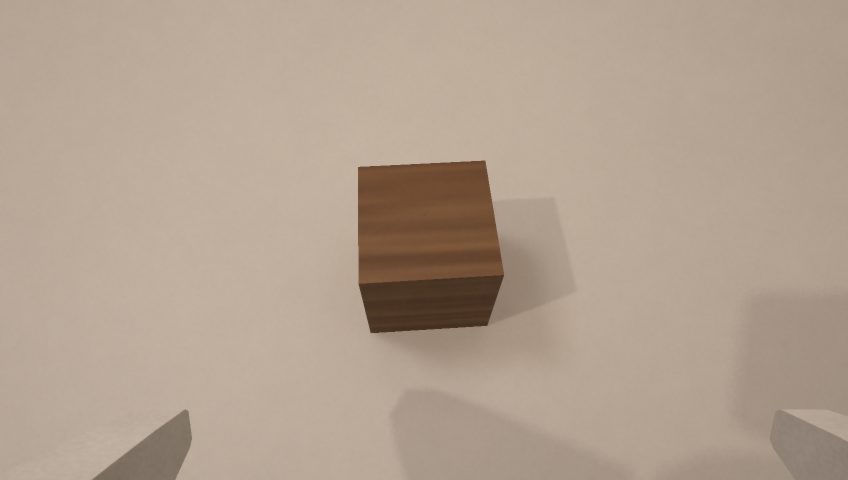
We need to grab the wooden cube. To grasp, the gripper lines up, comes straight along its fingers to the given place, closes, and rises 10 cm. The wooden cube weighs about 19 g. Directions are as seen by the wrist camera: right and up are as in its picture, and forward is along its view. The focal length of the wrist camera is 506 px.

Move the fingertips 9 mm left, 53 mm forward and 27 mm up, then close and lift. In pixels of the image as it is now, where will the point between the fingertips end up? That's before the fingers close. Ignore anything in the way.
(425, 249)

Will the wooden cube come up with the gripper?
Yes

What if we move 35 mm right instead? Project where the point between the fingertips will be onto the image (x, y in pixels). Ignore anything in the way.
(707, 424)
